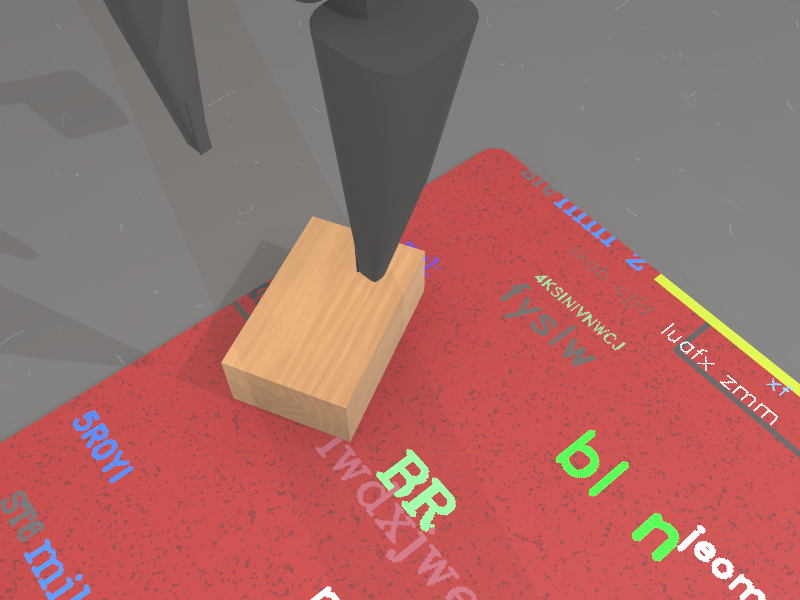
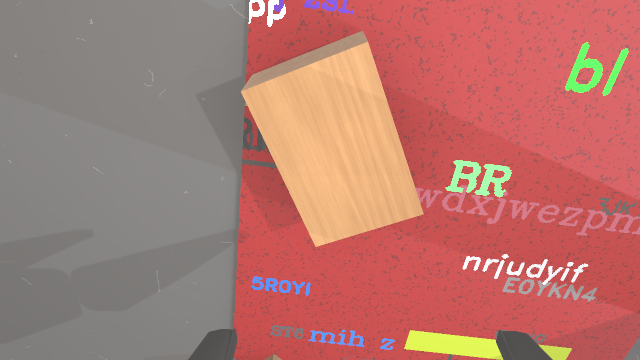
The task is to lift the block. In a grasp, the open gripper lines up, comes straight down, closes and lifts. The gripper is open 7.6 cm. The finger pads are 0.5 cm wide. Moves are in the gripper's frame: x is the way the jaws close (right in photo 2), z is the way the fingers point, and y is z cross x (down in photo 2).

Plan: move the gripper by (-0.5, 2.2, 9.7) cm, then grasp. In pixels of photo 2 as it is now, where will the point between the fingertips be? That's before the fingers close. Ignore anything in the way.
(340, 218)

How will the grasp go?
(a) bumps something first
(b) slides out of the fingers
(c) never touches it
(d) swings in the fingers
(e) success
b

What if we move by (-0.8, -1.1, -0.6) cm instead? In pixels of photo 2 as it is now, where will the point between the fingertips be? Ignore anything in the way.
(337, 322)

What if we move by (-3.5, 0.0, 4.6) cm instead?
(267, 240)

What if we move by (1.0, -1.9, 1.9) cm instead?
(396, 244)
